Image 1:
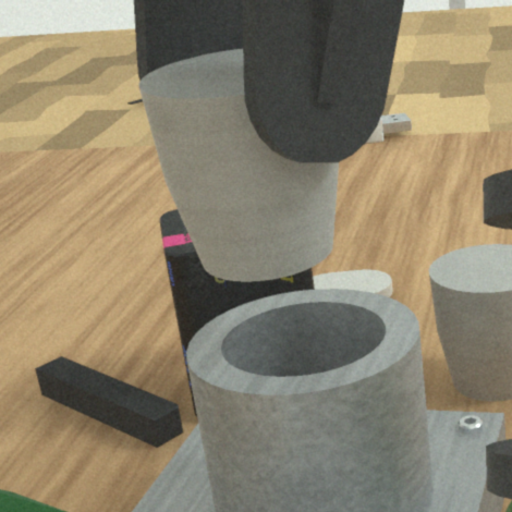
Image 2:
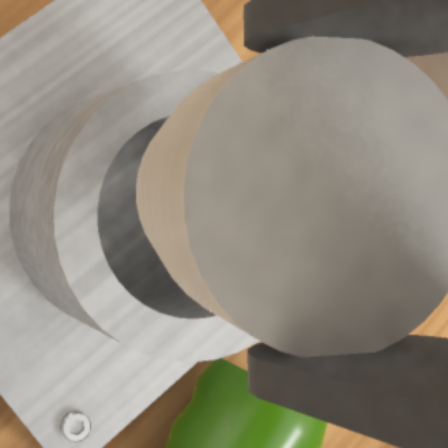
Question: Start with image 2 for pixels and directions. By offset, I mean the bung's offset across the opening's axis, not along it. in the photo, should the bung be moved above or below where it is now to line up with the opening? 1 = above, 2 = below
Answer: 2
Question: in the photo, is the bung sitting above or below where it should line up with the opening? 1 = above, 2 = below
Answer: 1
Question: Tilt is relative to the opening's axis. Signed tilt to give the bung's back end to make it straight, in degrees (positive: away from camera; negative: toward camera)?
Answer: +2°
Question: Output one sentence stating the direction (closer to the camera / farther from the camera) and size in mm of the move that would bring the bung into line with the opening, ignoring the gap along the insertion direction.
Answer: Move it 3 mm farther from the camera.
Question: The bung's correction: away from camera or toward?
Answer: Away from the camera.
